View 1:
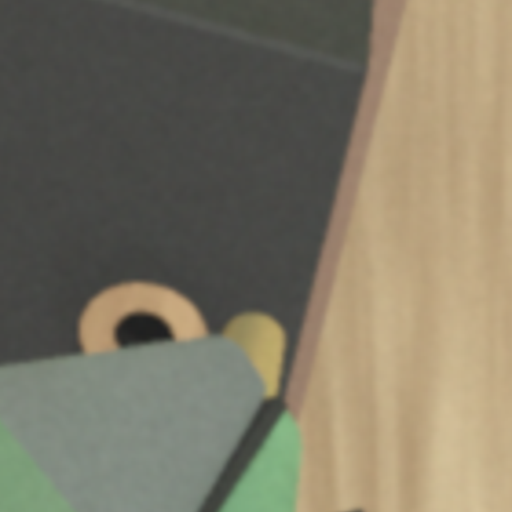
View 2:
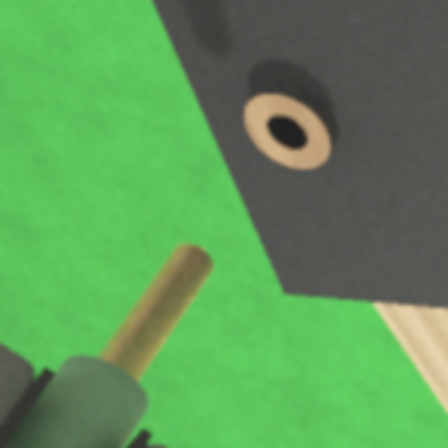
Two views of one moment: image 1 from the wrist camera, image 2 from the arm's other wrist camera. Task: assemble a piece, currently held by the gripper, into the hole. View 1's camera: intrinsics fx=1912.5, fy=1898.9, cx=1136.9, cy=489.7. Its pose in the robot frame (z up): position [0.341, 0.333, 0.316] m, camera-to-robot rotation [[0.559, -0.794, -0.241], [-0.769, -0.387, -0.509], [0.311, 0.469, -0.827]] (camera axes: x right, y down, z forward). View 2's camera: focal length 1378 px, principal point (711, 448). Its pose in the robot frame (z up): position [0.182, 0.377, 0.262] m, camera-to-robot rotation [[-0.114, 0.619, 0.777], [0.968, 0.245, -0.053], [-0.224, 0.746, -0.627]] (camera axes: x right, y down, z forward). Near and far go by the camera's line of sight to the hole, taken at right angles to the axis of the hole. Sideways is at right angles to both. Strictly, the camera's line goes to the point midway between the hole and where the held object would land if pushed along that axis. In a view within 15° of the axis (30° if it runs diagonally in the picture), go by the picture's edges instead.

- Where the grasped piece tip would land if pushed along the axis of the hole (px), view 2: (246, 184)
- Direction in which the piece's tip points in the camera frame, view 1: [-0.31, -0.47, 0.83]
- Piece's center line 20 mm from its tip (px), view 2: (94, 403)
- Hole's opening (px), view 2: (287, 132)
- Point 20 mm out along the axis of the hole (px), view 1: (109, 451)
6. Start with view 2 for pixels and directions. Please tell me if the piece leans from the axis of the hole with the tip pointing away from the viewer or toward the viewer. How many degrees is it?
0 deg
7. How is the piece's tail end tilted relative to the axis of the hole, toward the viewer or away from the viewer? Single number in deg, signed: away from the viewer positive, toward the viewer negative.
0
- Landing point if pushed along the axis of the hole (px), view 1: (264, 279)
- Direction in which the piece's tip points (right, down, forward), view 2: [0.22, -0.75, 0.63]
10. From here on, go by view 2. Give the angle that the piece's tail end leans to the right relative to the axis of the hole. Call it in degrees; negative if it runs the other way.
0
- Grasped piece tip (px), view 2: (197, 254)
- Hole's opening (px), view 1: (144, 335)
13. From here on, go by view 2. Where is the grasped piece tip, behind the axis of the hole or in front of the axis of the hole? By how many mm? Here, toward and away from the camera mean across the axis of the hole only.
Behind, 10 mm
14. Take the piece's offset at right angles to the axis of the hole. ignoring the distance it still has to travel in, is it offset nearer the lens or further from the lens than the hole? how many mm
further from the lens, 10 mm
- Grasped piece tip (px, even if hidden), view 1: (254, 335)
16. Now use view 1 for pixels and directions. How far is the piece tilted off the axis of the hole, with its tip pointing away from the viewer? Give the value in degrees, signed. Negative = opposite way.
0
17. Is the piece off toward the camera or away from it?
toward
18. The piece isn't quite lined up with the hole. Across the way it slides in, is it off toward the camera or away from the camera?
toward
